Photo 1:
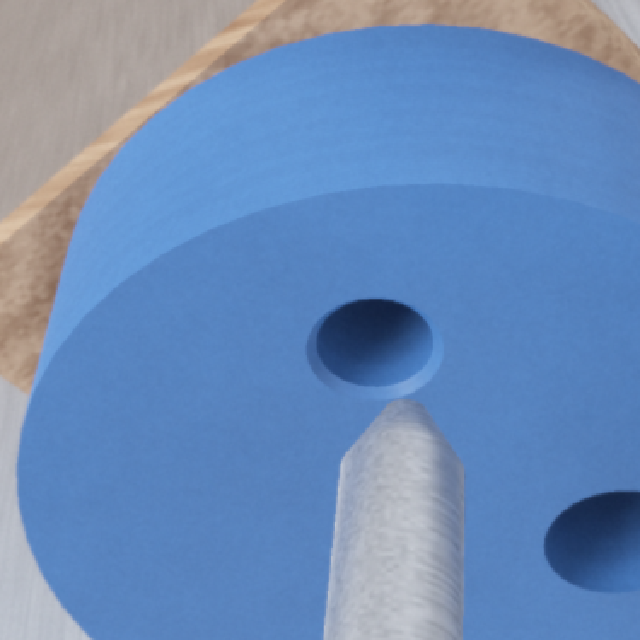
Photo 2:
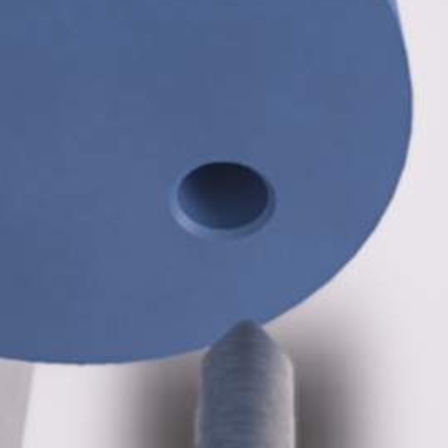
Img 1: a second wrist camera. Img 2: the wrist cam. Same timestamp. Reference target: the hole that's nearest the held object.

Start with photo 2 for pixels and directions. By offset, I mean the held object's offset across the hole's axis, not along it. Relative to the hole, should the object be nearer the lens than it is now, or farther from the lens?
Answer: Nearer

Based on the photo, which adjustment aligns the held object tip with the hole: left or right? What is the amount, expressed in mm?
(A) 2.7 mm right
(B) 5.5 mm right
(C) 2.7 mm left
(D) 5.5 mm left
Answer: C

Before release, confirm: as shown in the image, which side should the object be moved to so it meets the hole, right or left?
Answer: Left
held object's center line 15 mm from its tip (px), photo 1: (395, 588)
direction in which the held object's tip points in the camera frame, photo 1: [0.08, -0.61, 0.79]
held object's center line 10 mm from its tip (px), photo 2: (245, 406)

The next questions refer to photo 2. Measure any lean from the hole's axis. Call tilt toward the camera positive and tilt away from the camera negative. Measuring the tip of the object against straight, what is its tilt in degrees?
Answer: -7.2°

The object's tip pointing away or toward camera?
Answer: away
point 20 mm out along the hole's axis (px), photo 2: (220, 347)
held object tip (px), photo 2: (247, 332)
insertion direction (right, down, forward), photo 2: [0.00, -0.52, 0.85]
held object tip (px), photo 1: (406, 413)
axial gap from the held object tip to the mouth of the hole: 13.3 mm
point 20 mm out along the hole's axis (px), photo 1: (377, 535)
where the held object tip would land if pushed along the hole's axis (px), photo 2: (246, 238)
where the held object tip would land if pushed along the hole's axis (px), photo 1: (401, 298)
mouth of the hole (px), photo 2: (222, 201)
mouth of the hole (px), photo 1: (375, 350)

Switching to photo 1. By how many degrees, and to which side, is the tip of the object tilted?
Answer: 4.4° to the right

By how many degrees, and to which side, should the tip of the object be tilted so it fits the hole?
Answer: 4.4° to the left

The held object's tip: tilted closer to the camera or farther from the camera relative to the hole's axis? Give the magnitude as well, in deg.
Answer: closer, 6.0°

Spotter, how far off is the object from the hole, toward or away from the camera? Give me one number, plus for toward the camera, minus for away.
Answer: +5.8 mm
